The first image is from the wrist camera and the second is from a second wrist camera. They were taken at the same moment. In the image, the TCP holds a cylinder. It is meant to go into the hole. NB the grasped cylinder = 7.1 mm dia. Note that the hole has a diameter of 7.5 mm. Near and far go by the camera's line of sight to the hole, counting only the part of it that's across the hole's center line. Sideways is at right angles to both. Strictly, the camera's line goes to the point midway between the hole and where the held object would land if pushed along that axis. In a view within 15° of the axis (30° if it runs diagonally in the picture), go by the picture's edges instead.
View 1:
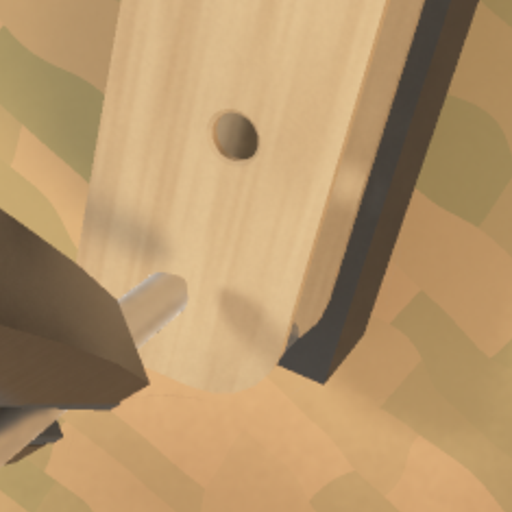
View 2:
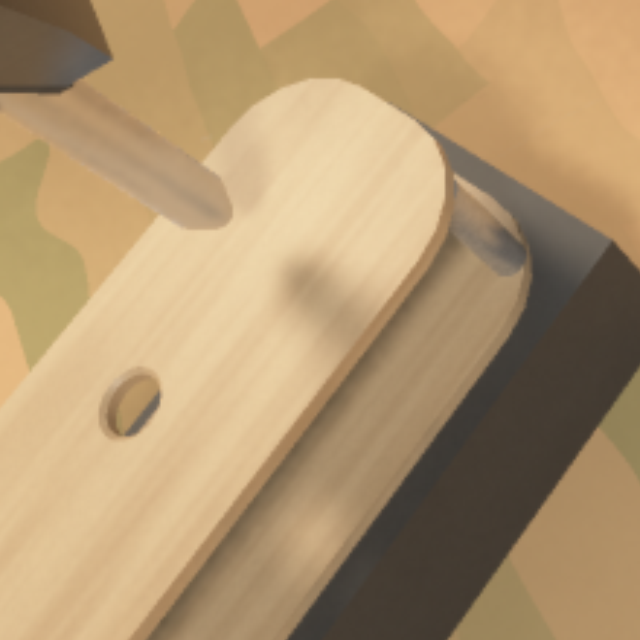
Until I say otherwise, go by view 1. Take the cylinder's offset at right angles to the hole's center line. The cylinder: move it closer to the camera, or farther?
Closer
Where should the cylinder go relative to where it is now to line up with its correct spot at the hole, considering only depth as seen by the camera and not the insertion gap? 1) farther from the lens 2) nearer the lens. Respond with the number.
2
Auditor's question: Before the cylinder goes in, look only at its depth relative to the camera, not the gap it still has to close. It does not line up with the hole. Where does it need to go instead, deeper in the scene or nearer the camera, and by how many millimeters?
Nearer the camera, 19 mm
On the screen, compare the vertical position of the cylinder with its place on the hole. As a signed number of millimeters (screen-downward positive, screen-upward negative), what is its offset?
+14 mm
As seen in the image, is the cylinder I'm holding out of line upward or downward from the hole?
downward
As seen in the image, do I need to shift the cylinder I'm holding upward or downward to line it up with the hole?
upward
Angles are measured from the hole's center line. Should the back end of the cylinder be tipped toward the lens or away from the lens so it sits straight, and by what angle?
Away from the lens, 3°
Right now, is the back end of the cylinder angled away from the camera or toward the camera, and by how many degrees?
Toward the camera, 3 degrees
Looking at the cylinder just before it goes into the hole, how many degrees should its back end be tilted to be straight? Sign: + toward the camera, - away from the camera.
-3°
